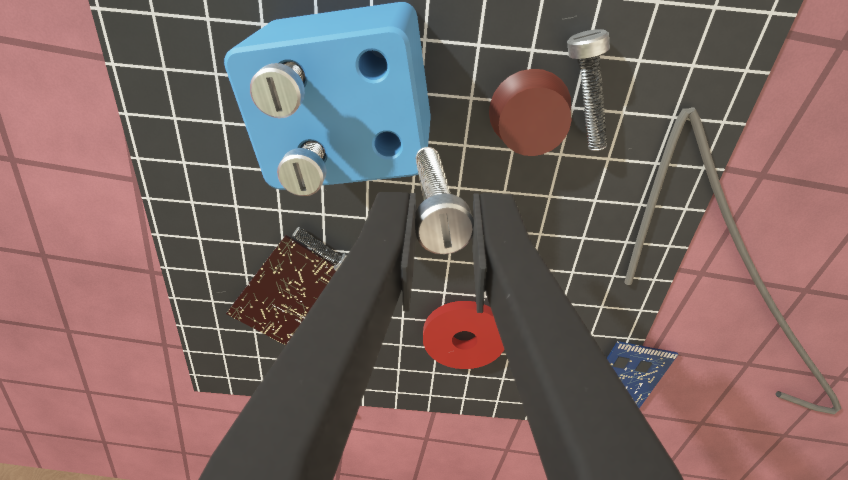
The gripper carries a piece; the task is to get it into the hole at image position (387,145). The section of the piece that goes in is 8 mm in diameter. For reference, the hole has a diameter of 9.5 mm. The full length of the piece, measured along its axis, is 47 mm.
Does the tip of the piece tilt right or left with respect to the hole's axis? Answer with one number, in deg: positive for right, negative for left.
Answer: -7.4

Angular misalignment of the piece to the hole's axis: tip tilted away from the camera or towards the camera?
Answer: Away

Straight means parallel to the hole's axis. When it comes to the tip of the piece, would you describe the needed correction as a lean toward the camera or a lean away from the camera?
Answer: Toward

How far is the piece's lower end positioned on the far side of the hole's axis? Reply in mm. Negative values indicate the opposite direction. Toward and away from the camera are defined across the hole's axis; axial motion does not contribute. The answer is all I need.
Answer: -3.3

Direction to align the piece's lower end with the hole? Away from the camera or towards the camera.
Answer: Away

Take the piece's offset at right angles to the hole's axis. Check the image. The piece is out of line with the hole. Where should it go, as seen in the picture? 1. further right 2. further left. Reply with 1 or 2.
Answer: 2

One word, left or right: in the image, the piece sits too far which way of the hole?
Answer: right
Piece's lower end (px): [427, 157]
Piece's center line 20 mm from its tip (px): [434, 184]
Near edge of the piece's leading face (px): [429, 146]
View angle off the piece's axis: 24.0°
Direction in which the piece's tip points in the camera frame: [-0.09, -0.54, 0.84]
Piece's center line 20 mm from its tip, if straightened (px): [424, 186]
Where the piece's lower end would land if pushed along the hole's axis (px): [428, 143]
